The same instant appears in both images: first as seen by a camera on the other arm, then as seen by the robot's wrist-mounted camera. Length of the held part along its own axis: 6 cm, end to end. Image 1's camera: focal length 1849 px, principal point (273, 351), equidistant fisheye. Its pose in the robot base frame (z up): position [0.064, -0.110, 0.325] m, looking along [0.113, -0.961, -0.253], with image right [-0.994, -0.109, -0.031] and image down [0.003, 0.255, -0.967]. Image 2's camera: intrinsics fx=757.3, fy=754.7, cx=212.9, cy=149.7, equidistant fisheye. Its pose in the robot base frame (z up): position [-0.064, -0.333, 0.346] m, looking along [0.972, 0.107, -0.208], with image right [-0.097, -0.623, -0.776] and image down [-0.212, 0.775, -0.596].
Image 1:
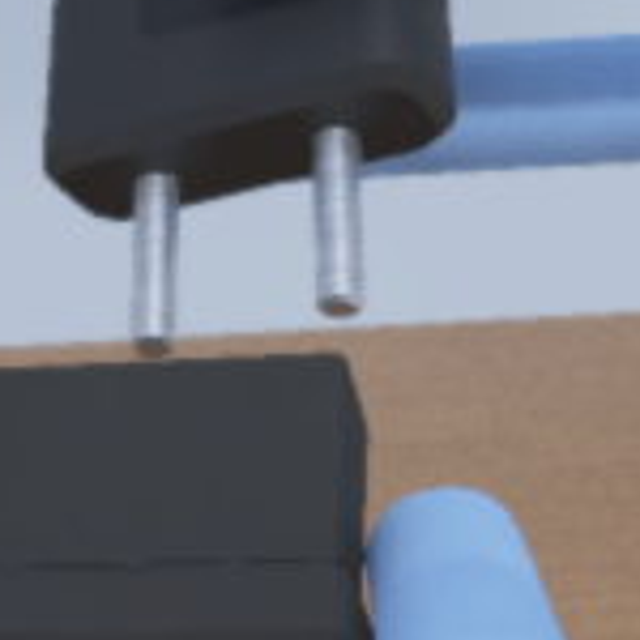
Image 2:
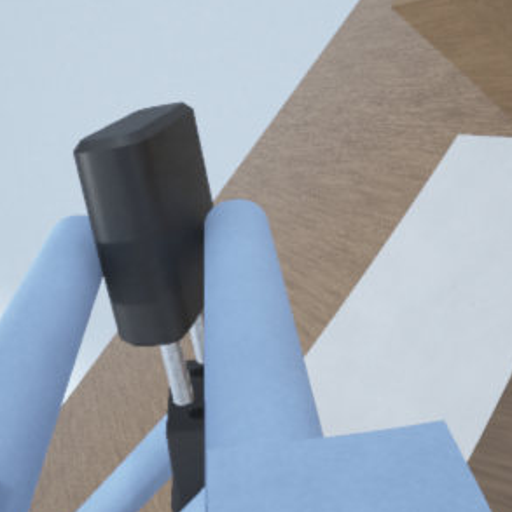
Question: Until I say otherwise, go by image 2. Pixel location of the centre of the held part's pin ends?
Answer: (196, 380)

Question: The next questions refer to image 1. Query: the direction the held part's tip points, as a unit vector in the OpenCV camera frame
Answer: [0.01, 0.90, -0.43]

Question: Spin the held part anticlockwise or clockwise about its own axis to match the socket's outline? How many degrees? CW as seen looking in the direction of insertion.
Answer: 14.3 deg anticlockwise

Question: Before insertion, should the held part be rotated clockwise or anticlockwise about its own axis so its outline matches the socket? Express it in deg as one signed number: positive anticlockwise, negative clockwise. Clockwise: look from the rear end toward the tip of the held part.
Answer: 14.3

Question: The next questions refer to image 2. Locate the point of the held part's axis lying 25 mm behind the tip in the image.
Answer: (172, 279)

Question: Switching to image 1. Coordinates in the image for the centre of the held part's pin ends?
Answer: (244, 331)

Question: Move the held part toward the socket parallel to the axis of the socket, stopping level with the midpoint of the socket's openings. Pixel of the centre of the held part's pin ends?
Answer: (239, 397)

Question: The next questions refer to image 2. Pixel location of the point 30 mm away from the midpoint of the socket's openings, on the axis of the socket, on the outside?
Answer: (185, 277)

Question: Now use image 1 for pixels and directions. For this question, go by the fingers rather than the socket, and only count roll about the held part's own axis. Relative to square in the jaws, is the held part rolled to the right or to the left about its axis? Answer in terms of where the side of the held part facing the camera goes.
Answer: left

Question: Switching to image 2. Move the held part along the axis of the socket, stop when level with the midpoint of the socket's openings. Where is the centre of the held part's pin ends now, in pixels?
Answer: (199, 405)

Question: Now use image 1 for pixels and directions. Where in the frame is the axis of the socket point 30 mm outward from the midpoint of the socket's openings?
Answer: (197, 134)

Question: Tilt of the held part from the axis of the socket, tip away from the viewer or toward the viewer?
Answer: away

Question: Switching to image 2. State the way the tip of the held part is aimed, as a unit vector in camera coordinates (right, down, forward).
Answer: [0.20, 0.96, 0.18]

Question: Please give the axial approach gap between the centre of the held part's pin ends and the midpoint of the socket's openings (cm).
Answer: 0.7

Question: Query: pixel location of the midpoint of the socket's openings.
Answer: (199, 391)

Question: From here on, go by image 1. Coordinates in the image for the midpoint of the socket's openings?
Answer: (172, 399)

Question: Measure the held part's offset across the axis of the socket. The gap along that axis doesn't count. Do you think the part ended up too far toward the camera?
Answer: Yes

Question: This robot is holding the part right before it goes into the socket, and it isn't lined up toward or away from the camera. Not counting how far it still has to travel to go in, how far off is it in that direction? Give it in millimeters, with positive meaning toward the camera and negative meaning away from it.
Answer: +2 mm

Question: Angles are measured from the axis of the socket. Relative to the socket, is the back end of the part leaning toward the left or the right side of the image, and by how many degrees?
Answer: Toward the left side, 3.9 degrees

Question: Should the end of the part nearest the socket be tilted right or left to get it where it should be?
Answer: left

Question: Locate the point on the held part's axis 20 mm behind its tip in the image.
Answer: (244, 144)

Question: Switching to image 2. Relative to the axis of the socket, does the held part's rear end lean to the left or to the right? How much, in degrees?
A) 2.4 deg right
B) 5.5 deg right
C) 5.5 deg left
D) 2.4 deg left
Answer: C

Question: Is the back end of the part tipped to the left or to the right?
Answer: left

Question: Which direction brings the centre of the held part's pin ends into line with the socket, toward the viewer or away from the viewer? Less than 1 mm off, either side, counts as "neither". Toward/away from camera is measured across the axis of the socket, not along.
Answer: away

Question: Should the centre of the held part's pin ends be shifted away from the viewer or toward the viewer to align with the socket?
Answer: away
